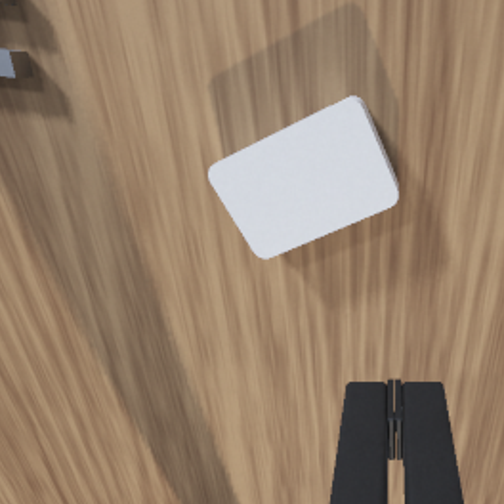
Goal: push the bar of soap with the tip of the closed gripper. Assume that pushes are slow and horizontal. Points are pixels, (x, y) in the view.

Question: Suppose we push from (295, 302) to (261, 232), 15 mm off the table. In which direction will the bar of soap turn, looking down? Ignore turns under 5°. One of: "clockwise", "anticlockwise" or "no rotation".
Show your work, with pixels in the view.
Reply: In the view, it goes mostly up.
The center of mass is at (307, 180).
The push's line passes left of the center of mass.
Pushing up, left of the center of mass, turns it clockwise.
Answer: clockwise
